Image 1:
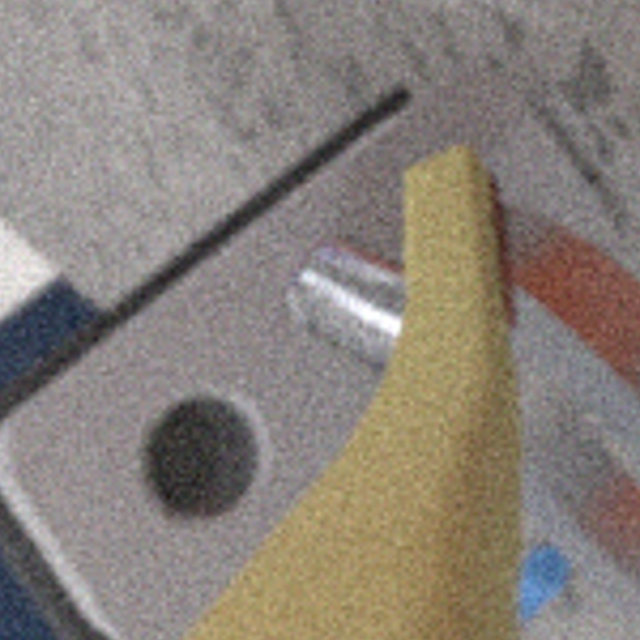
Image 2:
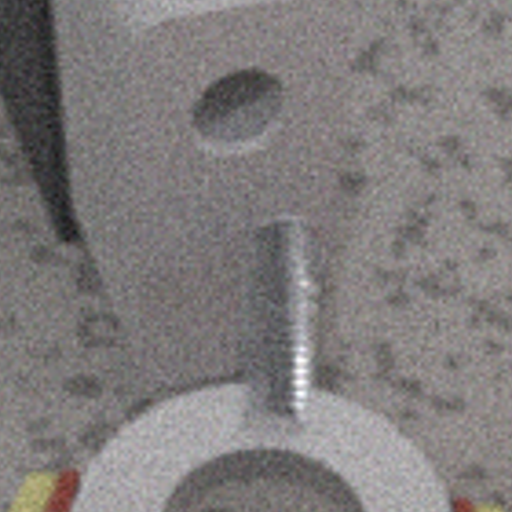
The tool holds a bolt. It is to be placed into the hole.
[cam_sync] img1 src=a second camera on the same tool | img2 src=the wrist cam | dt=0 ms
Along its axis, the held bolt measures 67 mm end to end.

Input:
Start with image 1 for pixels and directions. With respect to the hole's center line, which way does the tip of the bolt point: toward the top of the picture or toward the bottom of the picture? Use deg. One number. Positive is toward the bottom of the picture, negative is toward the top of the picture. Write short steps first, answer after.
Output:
Tip at (332, 283)
30 mm back along its center line: (497, 380)
If it were straight, that would be at (422, 248)
The difference has a component of 127.6 px toward the bottom of the picture
At about 12.7 px/mm, that's 127.6 / 12.7 = 10.0 mm
Its tail end leans asin(10.0 / 30) = 19° that way, so its tip points toward the top of the picture
Final answer: -19

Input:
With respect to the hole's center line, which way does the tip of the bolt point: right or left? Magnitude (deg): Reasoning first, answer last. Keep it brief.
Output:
Tip at (332, 283)
30 mm back along its center line: (497, 380)
If it were straight, that would be at (422, 248)
The difference has a component of 84.1 px right
At about 11.49 px/mm, that's 84.1 / 11.49 = 7.3 mm
Its tail end leans asin(7.3 / 30) = 14° that way, so its tip points left
Final answer: left, 14 deg

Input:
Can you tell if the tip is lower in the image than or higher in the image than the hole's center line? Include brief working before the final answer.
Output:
Tip at (332, 283), hole at (205, 456)
Gap along the axis ≈ 4.5 mm
Pushed straight in, it lands at (321, 288)
Its miss has a component of 169.7 px toward the top of the picture
Scale that way ≈ 10.8 px/mm
Offset = 169.7 / 10.8 = 15.7 mm
Final answer: higher

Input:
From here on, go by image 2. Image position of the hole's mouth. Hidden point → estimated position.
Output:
(241, 113)

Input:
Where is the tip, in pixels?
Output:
(287, 241)

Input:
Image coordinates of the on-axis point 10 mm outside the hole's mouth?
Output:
(271, 171)

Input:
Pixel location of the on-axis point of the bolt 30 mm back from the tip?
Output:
(273, 427)

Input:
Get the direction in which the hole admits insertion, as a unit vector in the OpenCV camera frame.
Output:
[-0.40, -0.78, 0.47]

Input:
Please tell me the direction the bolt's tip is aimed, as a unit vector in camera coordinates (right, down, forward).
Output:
[0.00, -0.81, 0.58]

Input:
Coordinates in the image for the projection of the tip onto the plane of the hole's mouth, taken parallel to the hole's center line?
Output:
(274, 216)
